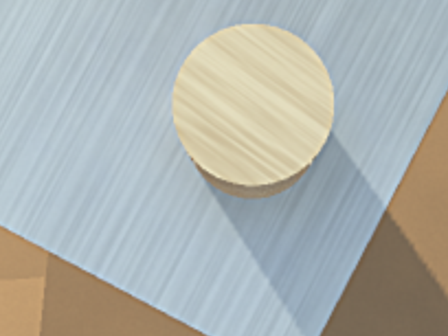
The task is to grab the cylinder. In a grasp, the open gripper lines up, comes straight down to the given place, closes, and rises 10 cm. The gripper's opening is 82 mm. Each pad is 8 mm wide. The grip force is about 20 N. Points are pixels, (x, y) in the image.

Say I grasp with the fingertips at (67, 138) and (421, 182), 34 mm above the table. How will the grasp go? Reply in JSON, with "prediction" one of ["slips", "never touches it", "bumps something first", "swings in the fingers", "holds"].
{"prediction": "holds"}
